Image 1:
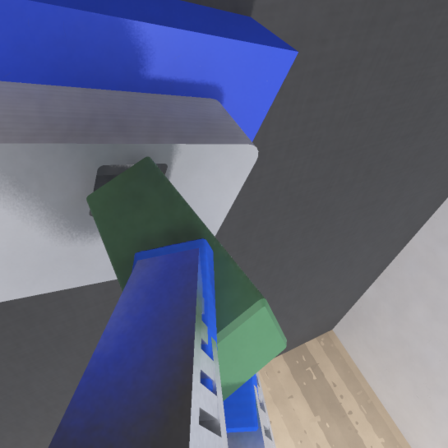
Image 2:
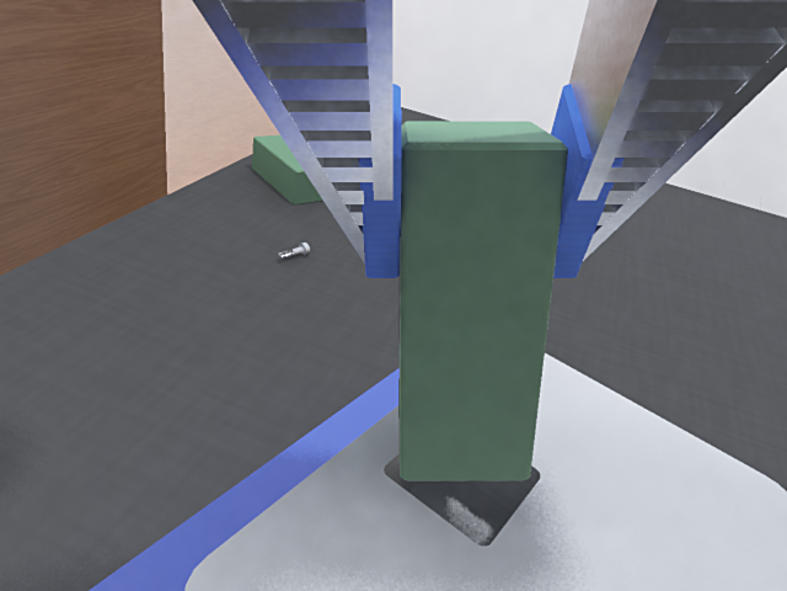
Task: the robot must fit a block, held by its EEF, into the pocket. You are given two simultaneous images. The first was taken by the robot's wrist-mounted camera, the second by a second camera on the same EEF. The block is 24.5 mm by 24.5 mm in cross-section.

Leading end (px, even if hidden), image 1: (133, 198)
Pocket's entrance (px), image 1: (128, 190)
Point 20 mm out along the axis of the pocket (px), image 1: (143, 234)
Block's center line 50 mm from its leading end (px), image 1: (204, 316)
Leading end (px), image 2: (458, 442)
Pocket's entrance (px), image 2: (464, 472)
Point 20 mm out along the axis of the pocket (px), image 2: (489, 402)
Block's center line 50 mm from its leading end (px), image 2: (471, 202)
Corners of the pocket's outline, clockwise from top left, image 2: (379, 470), (447, 410), (543, 473), (485, 550)
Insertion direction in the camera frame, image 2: [-0.18, 0.83, 0.54]
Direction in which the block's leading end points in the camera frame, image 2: [0.00, 0.92, 0.40]
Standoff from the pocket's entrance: 6.7 mm
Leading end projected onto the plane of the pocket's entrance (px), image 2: (451, 464)
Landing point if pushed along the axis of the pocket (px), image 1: (128, 184)

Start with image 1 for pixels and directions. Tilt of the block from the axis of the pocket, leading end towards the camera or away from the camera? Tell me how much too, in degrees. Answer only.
Away, 12 degrees

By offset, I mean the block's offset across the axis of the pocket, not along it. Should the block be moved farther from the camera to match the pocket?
Yes

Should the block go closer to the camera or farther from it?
Farther

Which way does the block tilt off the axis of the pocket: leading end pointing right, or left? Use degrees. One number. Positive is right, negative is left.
-7

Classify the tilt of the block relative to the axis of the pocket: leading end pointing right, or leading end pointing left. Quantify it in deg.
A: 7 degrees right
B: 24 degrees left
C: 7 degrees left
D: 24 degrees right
C
